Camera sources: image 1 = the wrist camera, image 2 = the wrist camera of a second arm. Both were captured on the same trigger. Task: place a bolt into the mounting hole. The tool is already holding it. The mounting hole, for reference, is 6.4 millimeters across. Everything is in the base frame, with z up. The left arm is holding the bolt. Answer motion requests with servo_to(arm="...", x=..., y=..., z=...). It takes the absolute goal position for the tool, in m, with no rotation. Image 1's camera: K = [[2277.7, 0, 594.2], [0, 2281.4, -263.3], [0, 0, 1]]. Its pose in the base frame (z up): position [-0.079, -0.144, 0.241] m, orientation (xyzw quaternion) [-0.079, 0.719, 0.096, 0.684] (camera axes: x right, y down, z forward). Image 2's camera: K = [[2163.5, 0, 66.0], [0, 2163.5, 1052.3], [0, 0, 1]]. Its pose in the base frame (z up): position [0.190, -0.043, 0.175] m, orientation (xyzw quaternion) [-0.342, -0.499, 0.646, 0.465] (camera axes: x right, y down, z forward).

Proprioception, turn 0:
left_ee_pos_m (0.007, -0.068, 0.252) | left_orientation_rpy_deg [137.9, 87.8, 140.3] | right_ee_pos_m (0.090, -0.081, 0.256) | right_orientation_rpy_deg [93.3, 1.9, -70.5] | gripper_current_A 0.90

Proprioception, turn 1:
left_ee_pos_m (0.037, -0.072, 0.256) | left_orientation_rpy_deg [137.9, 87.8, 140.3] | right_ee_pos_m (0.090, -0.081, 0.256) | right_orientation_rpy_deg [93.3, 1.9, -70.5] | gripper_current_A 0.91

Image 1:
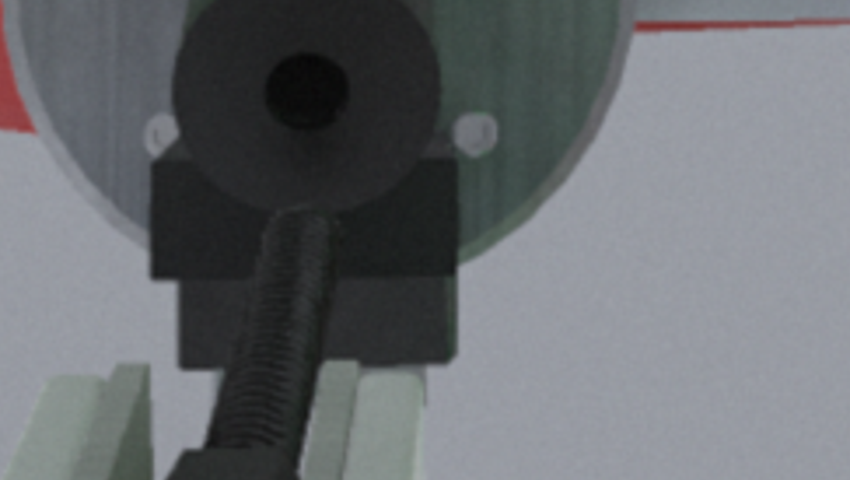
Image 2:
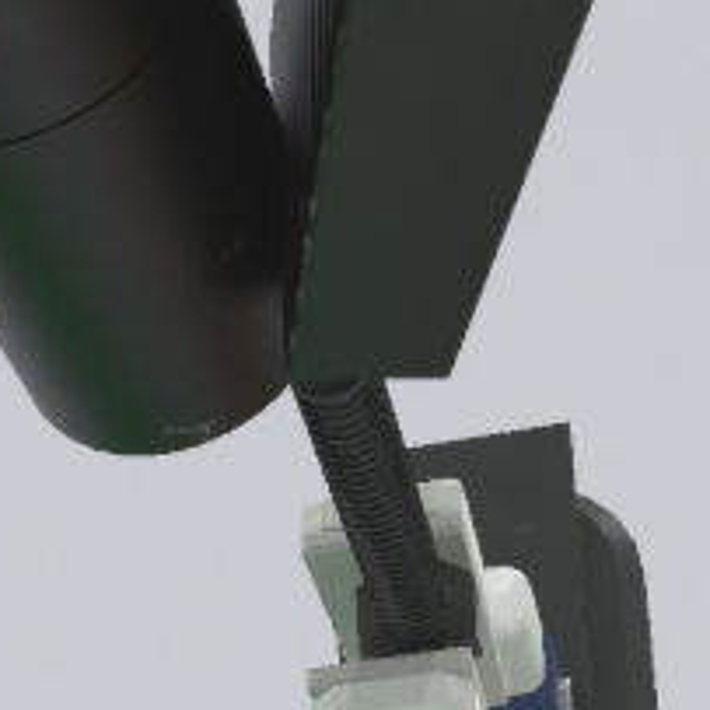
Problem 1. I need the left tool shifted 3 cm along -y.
servo_to(arm="left", x=0.037, y=-0.102, z=0.256)
